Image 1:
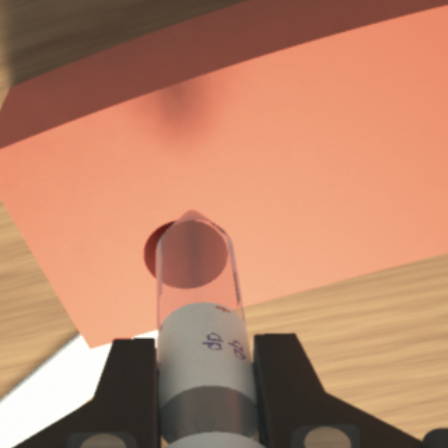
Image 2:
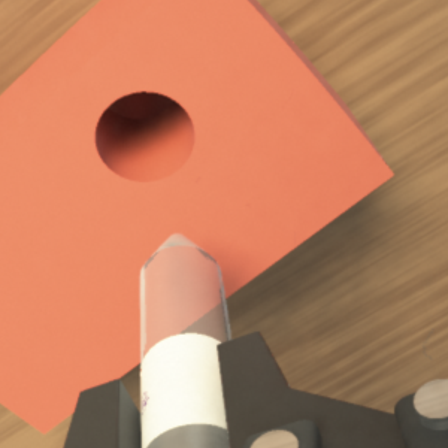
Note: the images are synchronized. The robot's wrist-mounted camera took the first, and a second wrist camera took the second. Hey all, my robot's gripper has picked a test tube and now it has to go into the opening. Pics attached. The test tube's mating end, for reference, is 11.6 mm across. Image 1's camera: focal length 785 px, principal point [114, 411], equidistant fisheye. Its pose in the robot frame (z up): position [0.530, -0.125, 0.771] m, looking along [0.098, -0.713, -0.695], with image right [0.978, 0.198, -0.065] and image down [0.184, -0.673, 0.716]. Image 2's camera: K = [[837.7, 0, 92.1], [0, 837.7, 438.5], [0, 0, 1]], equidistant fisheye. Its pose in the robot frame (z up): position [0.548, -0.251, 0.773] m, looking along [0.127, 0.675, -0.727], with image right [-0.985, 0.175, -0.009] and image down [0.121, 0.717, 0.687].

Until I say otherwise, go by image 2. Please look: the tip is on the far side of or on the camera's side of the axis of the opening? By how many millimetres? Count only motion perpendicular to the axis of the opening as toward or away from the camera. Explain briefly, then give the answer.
Image 2: tip at [177, 241], opening at [144, 137]
Image 1: tip at [192, 217], opening at [185, 255]
Let g be the gap along the axis, d the offset away from image 2's camera, and s the offset to the right in image 2
s ≈ 2.7 mm
In image 2 it looks 16.0 mm out along the axis: 0.39 g + 0.92 d - 0.02 s = 16.0
In image 1 it looks -6.0 mm out along the axis: 0.56 g - 0.79 d - 0.23 s = -6.0
Solving: g = 9.4 mm, d = 13.5 mm
Final answer: Far side, 13.5 mm
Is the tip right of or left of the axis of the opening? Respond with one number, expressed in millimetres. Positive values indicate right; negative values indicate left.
+2.7
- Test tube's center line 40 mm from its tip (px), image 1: [206, 391]
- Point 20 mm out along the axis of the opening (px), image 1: [186, 326]
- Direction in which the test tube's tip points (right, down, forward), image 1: [0.03, -0.71, 0.71]
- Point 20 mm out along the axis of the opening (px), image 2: [151, 196]
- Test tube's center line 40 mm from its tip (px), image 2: [193, 428]
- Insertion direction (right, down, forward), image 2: [0.01, -0.69, 0.73]
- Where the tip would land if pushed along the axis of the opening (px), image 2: [172, 212]
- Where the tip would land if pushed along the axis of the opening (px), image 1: [191, 188]
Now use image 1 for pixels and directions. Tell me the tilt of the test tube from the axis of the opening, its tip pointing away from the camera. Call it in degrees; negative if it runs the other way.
+1
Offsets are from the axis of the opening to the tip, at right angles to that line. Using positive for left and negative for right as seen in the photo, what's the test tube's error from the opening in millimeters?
-1.2 mm
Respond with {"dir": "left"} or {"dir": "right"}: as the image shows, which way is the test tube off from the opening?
{"dir": "right"}
